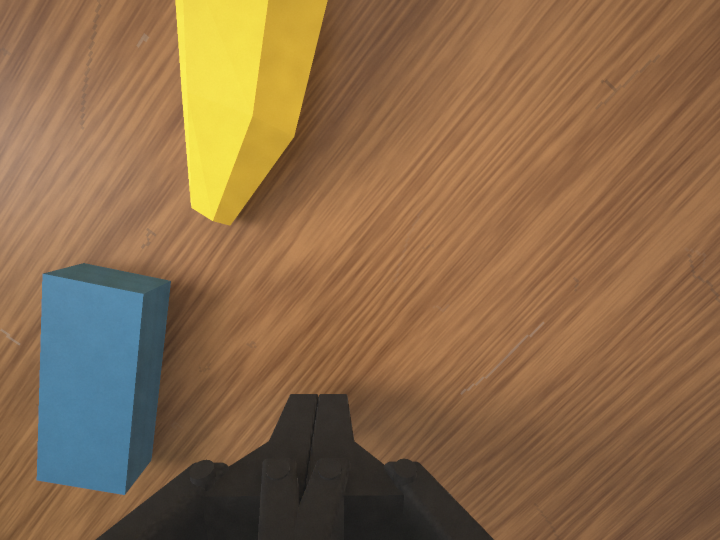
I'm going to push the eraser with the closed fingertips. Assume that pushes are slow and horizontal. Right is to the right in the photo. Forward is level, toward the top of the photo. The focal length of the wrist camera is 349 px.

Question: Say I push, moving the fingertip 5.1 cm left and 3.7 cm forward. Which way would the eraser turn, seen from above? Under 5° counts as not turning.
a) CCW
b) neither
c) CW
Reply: a
